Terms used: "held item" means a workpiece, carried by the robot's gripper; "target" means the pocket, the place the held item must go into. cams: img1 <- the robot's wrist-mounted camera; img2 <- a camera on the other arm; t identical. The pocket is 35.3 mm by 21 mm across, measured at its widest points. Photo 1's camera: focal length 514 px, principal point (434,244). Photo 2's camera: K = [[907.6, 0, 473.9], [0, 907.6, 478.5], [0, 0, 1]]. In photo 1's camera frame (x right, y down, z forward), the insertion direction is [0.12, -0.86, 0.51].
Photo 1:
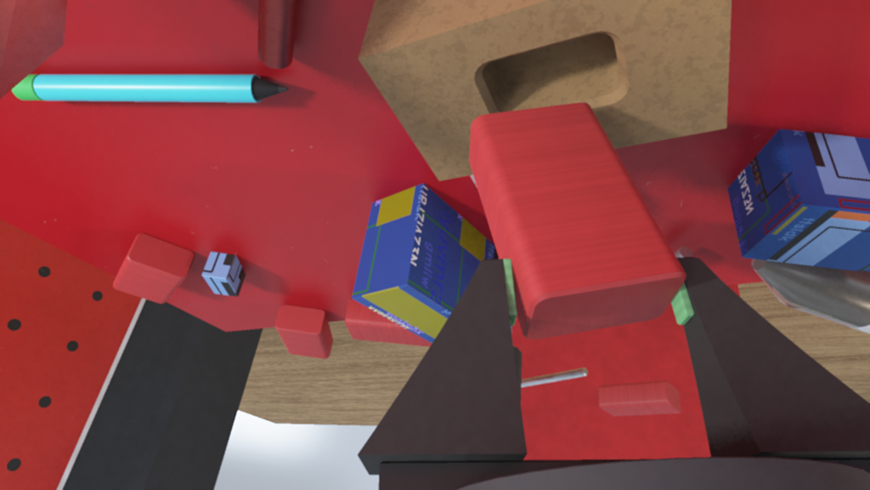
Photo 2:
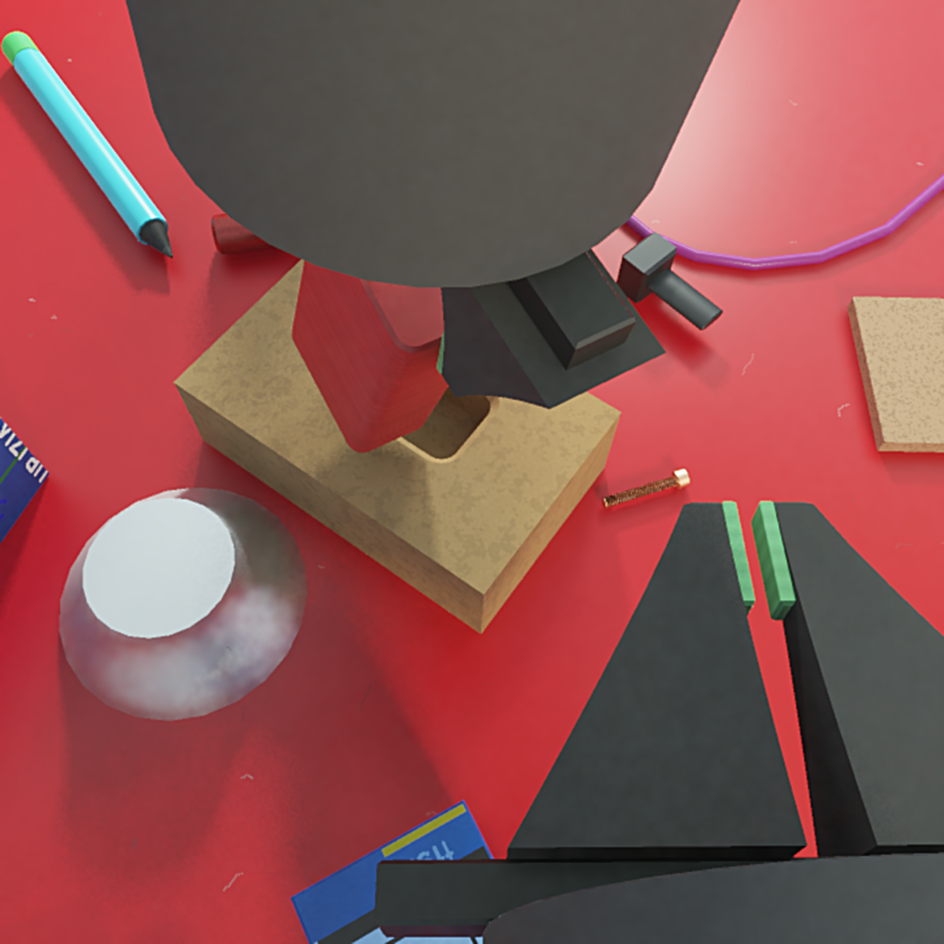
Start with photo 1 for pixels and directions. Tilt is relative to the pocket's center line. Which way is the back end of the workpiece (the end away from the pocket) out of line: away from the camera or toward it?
Toward it
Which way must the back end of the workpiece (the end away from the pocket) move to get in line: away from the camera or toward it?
Away from the camera
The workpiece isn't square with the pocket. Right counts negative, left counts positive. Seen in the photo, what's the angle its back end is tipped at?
-17°
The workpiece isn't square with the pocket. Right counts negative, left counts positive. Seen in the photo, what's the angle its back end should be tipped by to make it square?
17°
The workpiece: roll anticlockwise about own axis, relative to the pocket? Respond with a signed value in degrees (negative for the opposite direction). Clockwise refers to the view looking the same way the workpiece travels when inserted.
-23
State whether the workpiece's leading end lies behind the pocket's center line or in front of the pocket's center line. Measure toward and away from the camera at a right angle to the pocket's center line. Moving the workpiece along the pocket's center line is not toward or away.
behind
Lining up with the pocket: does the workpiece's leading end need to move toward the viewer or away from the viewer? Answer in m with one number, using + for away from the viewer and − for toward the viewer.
-0.0103
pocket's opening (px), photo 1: (550,83)
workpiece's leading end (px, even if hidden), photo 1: (527,134)
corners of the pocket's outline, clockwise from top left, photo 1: (477,70), (612,34), (623,96), (500,123)
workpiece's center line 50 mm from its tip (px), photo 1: (589,279)
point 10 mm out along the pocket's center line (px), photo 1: (550,109)
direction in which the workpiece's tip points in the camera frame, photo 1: [-0.17, -0.78, 0.60]
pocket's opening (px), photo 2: (412,391)
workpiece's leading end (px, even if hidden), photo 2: (358,376)
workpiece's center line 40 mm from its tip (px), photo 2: (388,298)
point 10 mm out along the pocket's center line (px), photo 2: (410,368)
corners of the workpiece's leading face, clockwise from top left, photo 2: (290,330), (360,302), (425,423), (355,454)
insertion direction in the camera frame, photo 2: [-0.02, 0.45, 0.89]
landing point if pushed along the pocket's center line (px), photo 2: (362,398)
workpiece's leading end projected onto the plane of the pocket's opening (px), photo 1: (528,111)
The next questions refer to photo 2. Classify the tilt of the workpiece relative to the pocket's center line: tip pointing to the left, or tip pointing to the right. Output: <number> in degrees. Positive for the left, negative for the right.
12
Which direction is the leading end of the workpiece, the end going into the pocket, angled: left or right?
left
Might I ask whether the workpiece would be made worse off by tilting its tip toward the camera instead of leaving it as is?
No
